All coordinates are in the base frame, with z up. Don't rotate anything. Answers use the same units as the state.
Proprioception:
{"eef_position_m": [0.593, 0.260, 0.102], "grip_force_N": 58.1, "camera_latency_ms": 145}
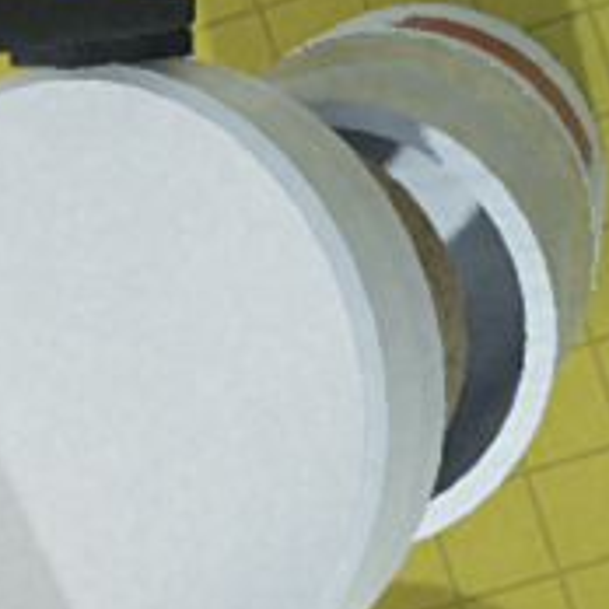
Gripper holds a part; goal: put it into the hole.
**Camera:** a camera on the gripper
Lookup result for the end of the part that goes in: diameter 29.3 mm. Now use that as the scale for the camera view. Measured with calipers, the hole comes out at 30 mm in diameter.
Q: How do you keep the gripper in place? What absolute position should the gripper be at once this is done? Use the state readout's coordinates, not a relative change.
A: [0.593, 0.260, 0.102]

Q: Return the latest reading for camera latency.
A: 145 ms
